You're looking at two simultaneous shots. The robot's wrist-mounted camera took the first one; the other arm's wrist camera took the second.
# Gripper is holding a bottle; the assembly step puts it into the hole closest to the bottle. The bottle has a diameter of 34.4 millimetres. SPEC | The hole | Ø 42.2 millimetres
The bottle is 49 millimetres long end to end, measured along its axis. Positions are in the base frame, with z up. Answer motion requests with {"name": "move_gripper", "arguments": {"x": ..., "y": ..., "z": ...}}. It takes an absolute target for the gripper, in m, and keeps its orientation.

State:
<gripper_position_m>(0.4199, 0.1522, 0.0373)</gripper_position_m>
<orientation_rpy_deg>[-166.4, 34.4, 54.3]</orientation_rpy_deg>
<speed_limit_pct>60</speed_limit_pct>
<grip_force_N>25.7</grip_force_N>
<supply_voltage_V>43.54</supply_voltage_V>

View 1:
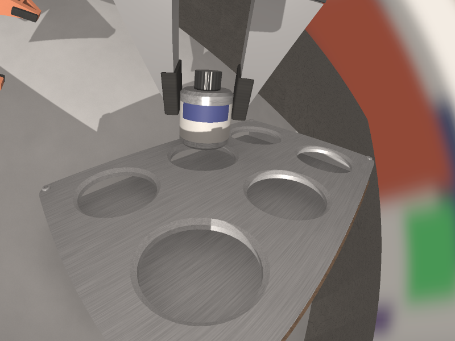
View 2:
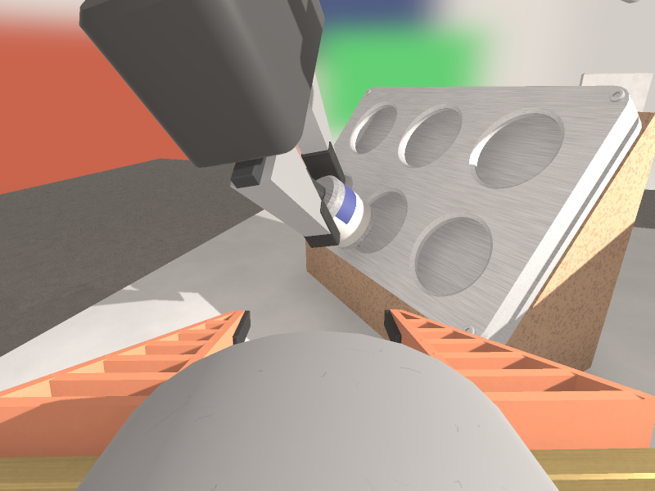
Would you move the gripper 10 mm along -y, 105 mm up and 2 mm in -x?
{"name": "move_gripper", "arguments": {"x": 0.4179, "y": 0.1422, "z": 0.1423}}
